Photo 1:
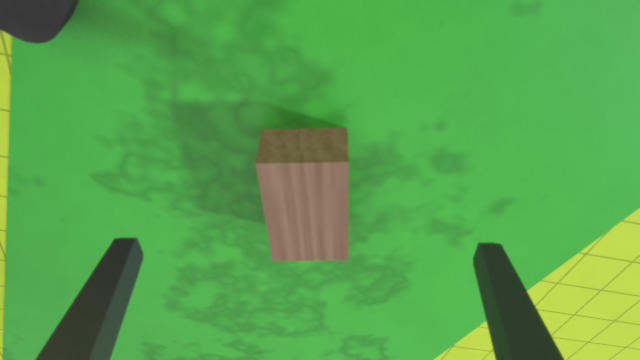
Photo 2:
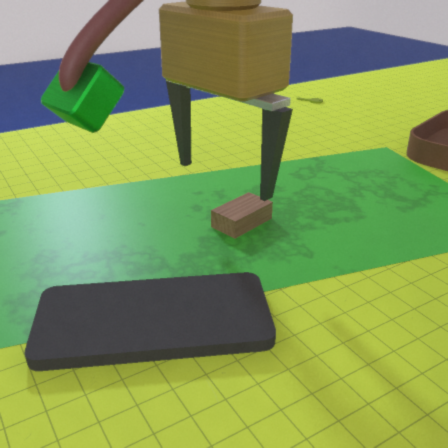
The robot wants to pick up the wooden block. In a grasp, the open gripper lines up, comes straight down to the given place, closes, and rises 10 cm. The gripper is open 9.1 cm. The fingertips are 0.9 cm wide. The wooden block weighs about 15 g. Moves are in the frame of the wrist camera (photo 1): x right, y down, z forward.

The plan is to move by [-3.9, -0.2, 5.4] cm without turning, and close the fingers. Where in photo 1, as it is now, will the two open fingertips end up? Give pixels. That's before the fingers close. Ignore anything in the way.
[89, 222] and [327, 225]

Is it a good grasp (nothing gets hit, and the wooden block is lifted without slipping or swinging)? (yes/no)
no

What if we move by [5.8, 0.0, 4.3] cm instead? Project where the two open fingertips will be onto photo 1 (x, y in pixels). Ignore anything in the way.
[346, 230] and [602, 233]

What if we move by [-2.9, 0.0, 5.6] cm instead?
[118, 226] and [354, 229]
